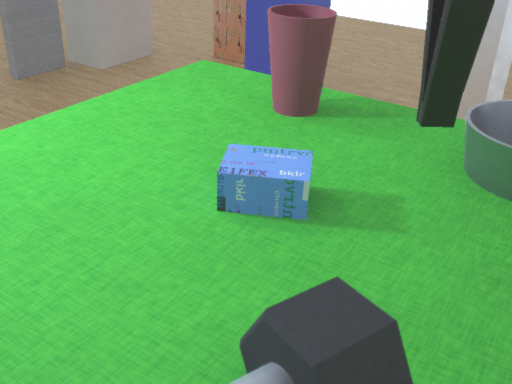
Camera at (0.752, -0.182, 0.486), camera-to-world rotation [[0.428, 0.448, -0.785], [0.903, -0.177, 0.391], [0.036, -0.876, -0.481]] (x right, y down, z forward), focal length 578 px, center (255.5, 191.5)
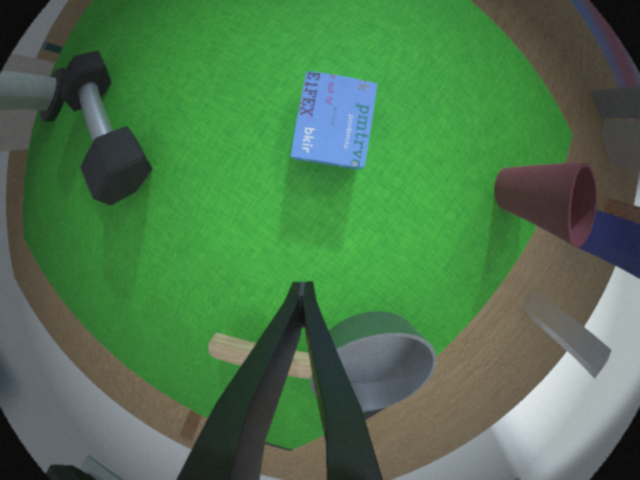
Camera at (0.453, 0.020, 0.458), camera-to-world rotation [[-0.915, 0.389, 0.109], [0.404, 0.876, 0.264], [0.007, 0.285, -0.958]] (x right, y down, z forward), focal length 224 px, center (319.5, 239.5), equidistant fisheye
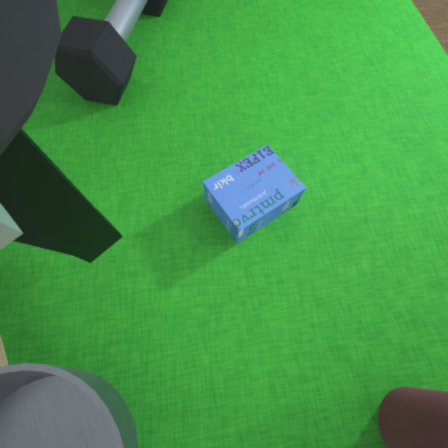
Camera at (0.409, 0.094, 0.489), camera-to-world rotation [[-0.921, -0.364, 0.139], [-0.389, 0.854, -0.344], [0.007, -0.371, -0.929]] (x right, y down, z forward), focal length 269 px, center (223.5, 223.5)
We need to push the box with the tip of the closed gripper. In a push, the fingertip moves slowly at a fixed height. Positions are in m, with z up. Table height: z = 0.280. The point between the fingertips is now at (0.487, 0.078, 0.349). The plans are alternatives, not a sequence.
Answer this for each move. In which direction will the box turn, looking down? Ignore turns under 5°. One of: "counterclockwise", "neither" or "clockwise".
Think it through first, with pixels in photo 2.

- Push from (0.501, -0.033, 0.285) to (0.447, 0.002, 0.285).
Center of mass: (333, 121)
Path: (235, 141) to (315, 150)
Looking along the push, its line passes 0.022 m right of the center of mass.
Pushing on the right turns it counterclockwise.
Answer: counterclockwise

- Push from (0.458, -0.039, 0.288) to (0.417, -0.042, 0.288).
Center of mass: (333, 121)
Path: (280, 109) to (327, 86)
Looking along the push, its line passes 0.030 m left of the center of mass.
Pushing on the left turns it clockwise.
Answer: clockwise
